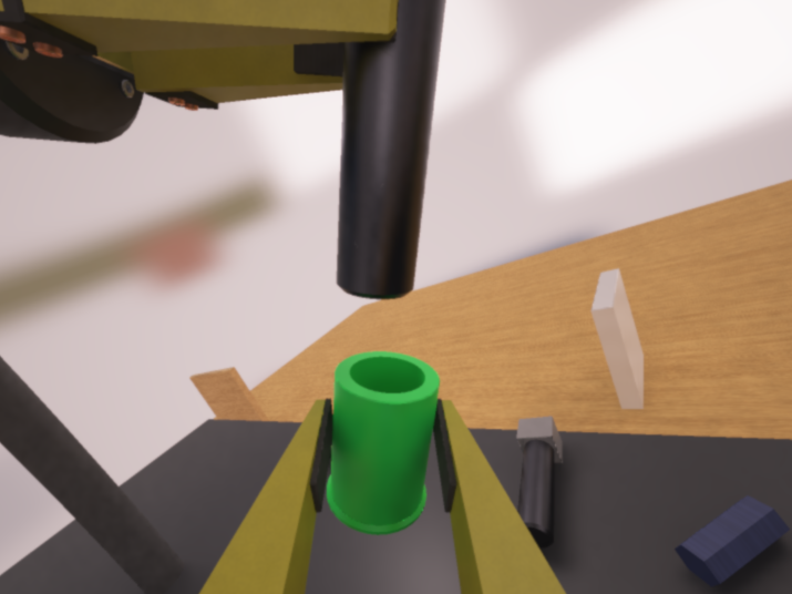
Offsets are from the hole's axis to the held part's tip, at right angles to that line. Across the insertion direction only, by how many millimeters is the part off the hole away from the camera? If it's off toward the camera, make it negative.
+2.2 mm
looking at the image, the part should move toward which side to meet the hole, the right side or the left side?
the right side
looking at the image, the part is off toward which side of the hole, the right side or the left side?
the left side
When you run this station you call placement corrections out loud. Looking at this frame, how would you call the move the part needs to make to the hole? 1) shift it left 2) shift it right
2
